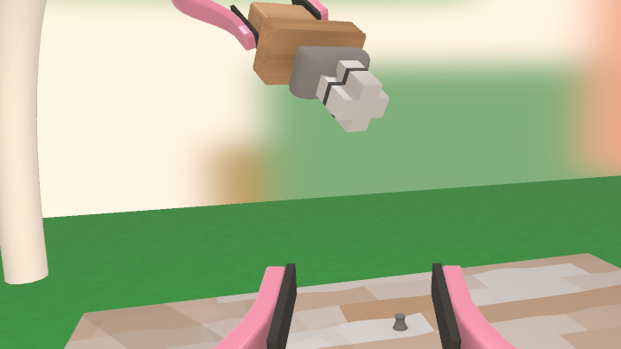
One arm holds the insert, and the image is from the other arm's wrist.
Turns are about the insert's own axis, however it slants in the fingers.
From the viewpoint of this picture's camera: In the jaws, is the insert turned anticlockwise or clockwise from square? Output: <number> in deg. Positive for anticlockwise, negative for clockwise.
-21

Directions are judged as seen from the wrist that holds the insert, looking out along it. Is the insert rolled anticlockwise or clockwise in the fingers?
Anticlockwise

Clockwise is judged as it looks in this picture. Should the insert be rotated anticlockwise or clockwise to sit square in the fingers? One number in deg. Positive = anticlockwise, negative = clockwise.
21

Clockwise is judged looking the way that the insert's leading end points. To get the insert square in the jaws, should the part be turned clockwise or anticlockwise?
Clockwise
